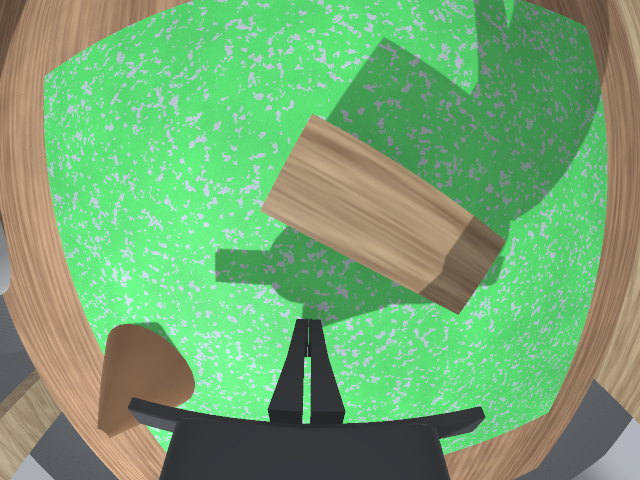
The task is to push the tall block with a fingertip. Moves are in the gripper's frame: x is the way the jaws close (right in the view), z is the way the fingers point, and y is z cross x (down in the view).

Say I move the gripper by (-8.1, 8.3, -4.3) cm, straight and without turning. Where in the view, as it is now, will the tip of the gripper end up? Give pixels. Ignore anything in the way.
(177, 450)

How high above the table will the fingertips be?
2.9 cm

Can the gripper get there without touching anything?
Yes
